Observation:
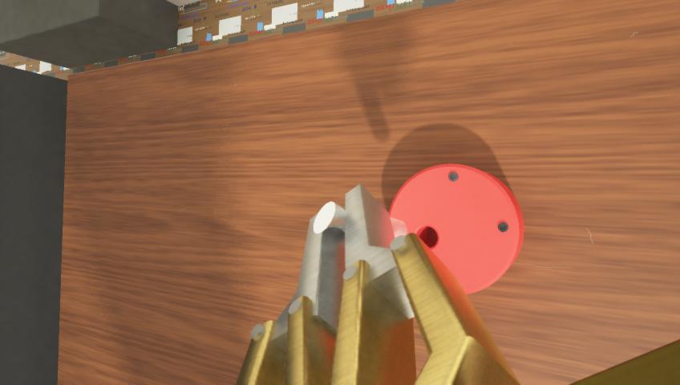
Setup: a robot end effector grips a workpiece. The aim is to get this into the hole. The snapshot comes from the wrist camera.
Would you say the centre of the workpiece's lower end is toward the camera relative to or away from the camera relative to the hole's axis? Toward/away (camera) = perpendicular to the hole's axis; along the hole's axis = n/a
away

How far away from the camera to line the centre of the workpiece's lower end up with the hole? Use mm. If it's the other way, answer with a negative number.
-5

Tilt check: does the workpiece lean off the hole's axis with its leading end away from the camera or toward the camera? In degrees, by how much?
away, 8.7°

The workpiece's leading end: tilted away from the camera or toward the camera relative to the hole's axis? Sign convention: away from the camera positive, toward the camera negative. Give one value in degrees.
8.7

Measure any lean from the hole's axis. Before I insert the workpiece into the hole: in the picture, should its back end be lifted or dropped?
Dropped
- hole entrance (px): (426, 237)
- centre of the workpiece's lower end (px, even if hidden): (397, 230)
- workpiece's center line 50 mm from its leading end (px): (371, 225)
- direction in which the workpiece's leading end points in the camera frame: [0.35, 0.12, 0.93]
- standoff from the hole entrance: 31 mm
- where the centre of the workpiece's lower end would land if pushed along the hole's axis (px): (415, 227)
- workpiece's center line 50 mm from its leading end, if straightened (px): (356, 237)
